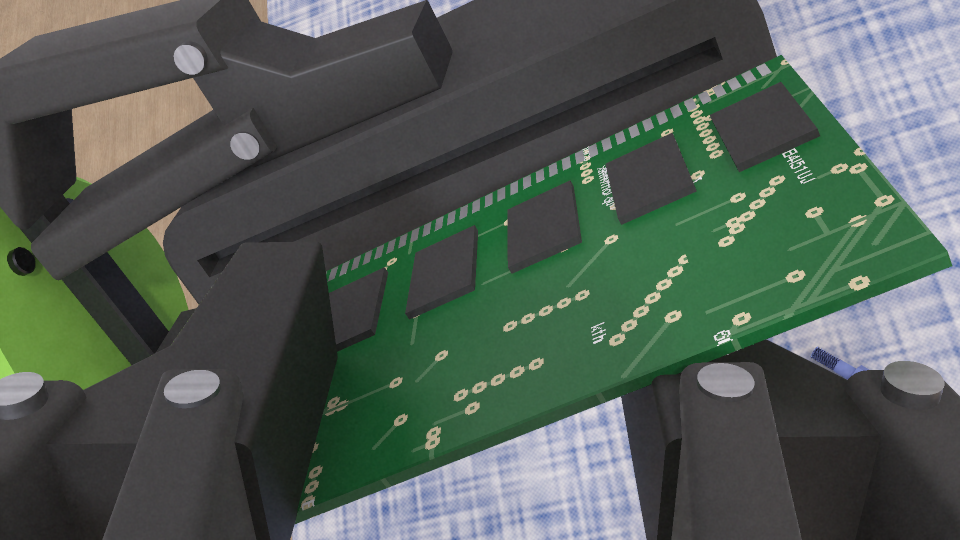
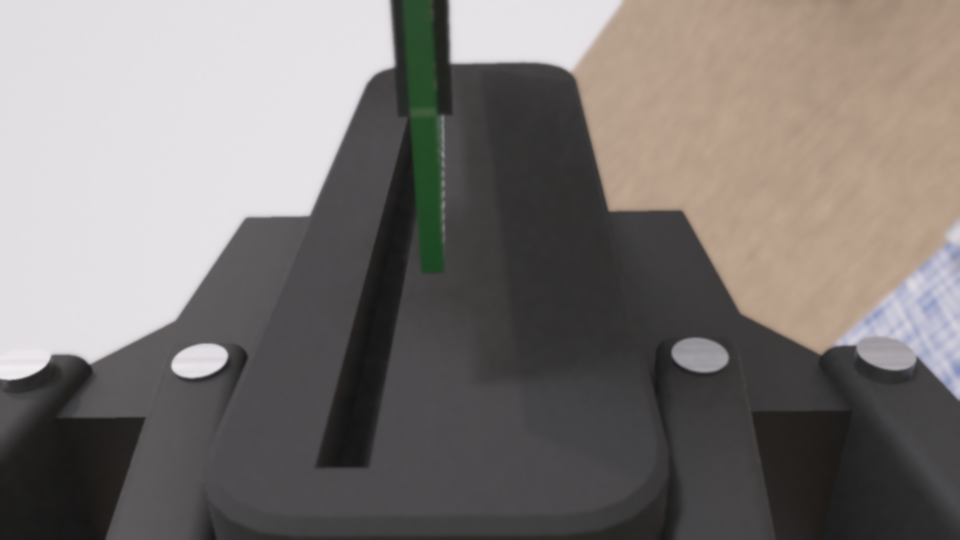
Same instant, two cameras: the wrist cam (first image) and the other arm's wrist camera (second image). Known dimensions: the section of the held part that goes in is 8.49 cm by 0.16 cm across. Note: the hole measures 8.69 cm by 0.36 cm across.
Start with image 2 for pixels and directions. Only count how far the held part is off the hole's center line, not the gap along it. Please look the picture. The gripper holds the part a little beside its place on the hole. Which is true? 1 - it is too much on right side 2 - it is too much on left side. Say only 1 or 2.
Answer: 1
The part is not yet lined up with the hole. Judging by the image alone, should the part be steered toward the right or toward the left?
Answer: Toward the left
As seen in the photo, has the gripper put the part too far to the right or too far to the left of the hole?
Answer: It has put it too far to the right.
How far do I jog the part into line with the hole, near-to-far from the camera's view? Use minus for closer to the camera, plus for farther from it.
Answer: -6.9 mm
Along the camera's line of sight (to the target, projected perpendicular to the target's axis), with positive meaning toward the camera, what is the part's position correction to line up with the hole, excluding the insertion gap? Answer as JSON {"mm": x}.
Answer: {"mm": 6.9}
